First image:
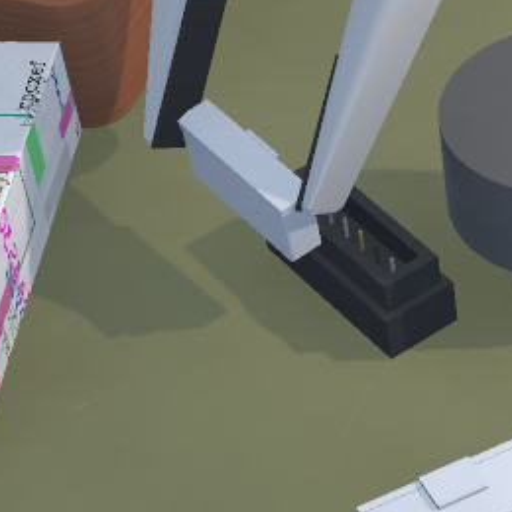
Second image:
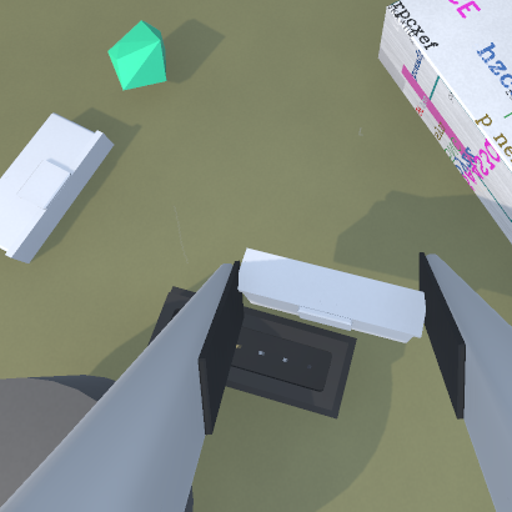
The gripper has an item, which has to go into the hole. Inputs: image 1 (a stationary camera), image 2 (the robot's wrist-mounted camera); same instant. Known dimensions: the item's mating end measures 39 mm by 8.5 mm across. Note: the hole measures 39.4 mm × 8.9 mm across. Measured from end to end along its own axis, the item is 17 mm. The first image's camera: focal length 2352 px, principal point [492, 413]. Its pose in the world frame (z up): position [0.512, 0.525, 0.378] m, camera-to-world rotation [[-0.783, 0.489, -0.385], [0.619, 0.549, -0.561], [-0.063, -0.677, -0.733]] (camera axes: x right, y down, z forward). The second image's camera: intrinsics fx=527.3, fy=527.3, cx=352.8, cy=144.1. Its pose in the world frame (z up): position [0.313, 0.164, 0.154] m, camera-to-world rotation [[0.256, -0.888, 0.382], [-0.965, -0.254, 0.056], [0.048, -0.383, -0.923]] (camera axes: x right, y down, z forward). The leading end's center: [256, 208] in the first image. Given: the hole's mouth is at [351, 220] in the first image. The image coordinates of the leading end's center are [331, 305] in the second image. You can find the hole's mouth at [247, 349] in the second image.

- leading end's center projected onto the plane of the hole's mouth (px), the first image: [257, 213]
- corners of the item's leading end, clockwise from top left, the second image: [259, 268], [414, 307], [407, 343], [248, 302]
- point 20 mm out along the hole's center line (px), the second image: [233, 346]

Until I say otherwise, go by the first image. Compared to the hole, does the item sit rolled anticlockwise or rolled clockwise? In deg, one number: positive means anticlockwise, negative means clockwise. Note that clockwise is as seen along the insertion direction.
1
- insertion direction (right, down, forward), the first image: [0.06, 0.68, 0.73]

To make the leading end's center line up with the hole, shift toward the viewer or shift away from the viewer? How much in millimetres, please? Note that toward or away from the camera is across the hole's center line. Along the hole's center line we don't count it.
7.3 mm toward

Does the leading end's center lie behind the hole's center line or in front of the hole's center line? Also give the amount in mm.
7.3 mm behind
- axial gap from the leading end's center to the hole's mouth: 1.6 mm
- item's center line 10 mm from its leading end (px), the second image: [331, 297]

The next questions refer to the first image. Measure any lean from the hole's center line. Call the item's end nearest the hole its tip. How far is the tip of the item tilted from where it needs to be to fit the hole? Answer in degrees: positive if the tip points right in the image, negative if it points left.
+2°

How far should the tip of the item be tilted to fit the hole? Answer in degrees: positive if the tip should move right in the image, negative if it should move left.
-2°

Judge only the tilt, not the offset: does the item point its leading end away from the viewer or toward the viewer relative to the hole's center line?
away

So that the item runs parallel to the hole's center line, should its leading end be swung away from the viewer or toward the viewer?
toward
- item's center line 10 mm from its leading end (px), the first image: [249, 177]
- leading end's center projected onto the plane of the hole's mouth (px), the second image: [331, 305]

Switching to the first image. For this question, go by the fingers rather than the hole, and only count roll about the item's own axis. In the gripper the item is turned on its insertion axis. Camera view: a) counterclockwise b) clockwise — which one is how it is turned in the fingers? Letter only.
b

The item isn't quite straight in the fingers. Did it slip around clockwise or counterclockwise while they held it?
It slipped around clockwise, 17 degrees.
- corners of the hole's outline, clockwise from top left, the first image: [285, 186], [317, 168], [419, 255], [387, 274]
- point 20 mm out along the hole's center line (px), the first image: [341, 153]

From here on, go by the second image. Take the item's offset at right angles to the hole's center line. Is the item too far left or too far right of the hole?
right

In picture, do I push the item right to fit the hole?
No
